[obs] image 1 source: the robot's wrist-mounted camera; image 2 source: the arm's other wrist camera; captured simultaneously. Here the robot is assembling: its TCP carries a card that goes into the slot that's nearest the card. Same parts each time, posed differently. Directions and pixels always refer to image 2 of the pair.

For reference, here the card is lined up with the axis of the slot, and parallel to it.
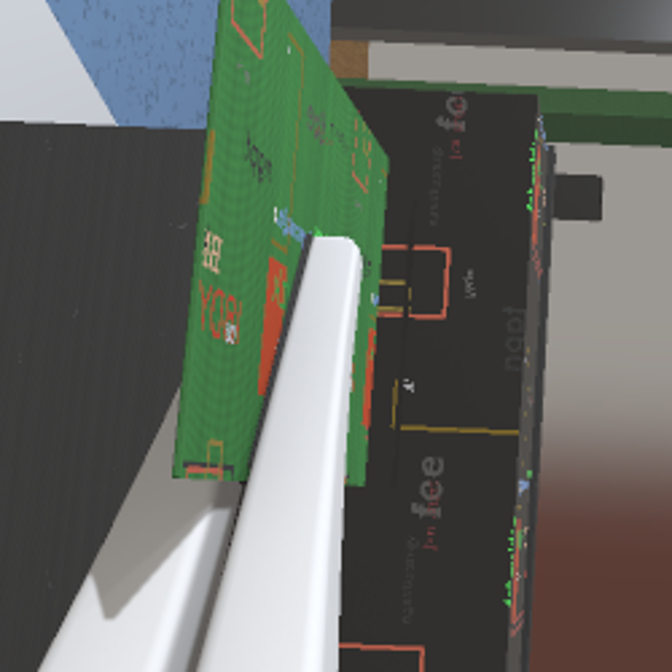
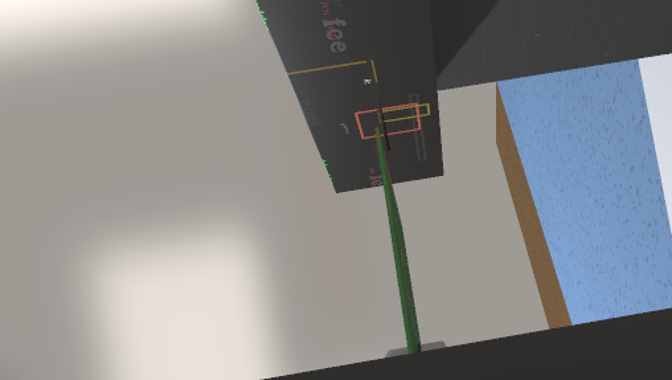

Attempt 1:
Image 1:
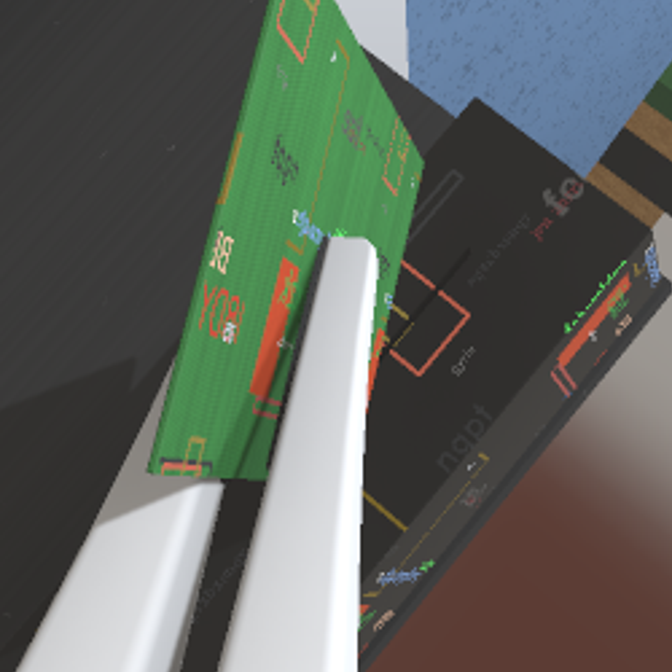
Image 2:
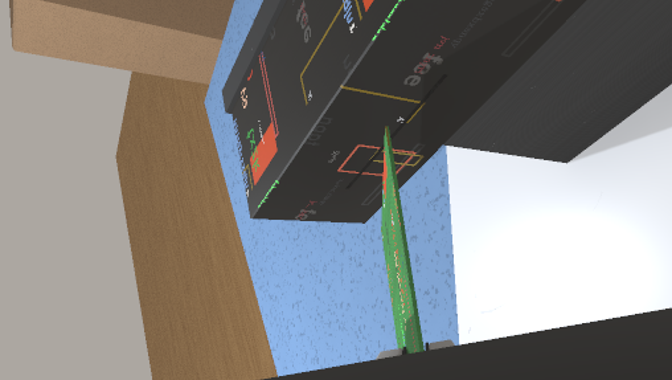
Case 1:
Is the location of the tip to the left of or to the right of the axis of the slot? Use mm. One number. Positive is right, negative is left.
-4.9

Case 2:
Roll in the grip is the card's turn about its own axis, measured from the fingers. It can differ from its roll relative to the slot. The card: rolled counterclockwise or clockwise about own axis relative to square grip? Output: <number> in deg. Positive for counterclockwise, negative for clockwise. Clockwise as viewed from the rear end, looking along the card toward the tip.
-9

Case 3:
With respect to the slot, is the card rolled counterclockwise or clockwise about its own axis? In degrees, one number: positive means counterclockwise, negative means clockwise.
28

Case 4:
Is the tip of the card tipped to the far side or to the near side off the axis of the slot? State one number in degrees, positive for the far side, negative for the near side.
4

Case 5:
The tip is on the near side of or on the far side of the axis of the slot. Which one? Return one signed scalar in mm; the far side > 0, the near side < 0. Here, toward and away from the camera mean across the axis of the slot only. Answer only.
6.9

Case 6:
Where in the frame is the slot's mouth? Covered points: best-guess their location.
(390, 138)

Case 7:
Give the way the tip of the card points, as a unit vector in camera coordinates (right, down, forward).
[-0.17, -0.92, 0.36]
